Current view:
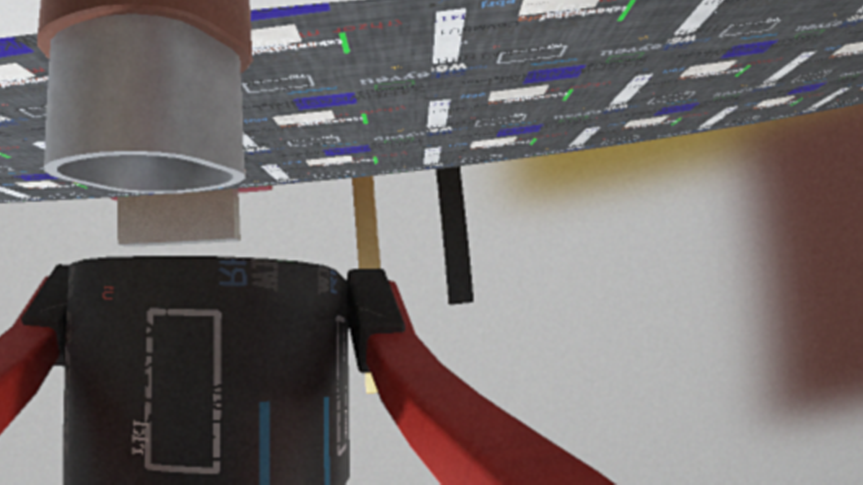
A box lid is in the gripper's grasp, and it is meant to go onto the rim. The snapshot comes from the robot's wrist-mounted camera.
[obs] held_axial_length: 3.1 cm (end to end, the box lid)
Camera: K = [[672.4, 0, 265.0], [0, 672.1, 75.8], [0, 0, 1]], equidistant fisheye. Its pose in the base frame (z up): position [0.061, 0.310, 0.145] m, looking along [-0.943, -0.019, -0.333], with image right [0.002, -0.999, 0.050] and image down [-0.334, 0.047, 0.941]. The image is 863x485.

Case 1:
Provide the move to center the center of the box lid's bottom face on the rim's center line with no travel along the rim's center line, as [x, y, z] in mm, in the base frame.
[-22.1, 13.9, 0.0]
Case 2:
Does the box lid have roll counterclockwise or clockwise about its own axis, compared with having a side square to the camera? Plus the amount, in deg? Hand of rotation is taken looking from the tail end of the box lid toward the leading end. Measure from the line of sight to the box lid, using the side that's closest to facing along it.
16.6° counterclockwise
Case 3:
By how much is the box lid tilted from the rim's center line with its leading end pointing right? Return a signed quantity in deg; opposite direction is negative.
3.4
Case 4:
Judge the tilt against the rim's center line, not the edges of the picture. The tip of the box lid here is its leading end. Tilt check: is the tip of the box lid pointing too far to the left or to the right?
right
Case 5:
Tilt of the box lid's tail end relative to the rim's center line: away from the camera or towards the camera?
Towards
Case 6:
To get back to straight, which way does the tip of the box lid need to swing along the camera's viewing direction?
Toward the camera
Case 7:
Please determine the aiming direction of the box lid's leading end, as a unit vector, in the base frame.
[-0.07, -0.05, -1.00]
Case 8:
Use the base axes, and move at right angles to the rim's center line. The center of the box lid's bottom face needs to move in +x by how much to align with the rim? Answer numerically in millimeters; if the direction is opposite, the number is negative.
-22
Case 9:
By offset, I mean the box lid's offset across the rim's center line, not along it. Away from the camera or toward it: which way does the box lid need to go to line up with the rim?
away
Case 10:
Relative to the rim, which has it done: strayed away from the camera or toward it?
toward
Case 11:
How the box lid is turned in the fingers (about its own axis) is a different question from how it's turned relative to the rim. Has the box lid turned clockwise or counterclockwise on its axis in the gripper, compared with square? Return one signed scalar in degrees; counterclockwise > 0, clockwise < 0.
12.4
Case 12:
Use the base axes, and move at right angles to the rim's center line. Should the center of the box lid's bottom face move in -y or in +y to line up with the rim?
+y
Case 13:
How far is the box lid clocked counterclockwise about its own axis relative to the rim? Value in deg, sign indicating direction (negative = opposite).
-15.6
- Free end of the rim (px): (147, 175)
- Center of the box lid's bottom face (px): (215, 277)
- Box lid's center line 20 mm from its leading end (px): (213, 407)
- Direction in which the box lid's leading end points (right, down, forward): [0.00, -0.92, 0.40]
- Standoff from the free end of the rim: 21 mm
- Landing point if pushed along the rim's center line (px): (210, 145)
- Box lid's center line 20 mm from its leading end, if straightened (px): (221, 406)
